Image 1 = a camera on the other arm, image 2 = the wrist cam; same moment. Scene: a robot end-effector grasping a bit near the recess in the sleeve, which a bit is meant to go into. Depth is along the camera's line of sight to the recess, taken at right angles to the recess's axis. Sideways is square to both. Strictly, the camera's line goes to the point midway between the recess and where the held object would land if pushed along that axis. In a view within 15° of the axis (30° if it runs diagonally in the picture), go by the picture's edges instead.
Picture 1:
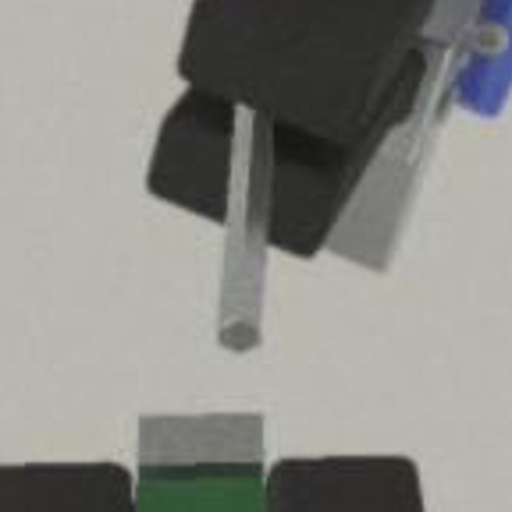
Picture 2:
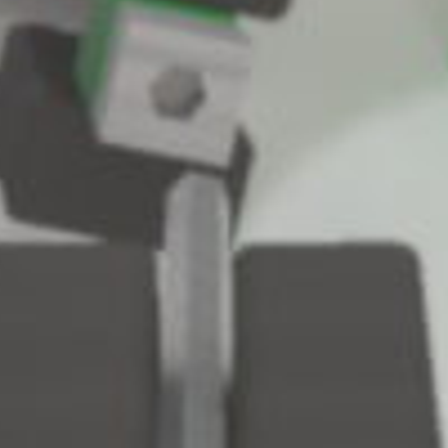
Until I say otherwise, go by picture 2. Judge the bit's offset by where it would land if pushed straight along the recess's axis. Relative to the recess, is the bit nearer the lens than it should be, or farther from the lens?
Farther
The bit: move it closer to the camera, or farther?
Closer
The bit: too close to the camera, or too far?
Too far
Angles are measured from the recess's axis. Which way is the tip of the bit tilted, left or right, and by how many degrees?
Right, 8 degrees
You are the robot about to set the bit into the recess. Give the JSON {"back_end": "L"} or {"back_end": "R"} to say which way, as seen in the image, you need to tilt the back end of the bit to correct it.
{"back_end": "R"}
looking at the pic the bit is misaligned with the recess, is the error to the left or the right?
to the left
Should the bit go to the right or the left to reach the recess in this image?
The right
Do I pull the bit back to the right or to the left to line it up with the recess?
right
